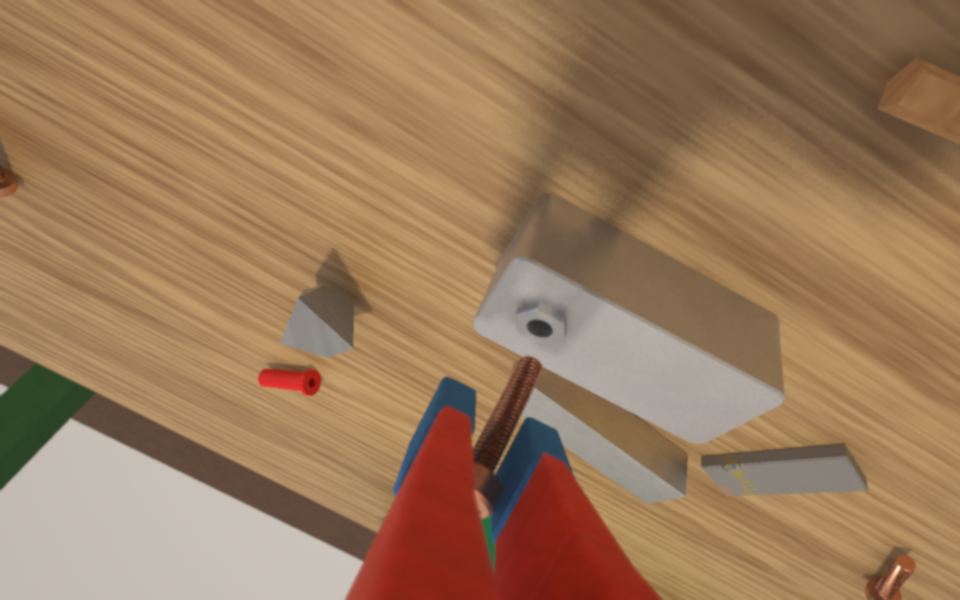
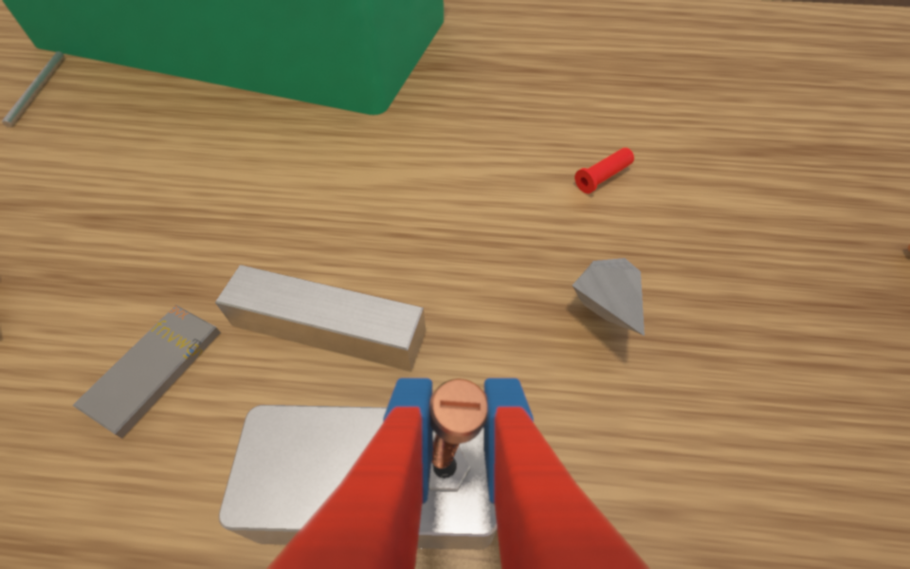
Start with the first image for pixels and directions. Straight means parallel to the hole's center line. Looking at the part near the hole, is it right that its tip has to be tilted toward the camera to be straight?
Yes
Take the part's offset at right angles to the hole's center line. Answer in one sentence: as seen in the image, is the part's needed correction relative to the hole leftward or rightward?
Its needed correction is leftward.
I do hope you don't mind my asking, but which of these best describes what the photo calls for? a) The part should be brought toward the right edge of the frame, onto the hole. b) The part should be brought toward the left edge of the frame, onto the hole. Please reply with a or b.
b
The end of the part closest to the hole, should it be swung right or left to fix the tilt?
It should be swung left.
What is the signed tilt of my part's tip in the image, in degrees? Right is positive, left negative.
7°
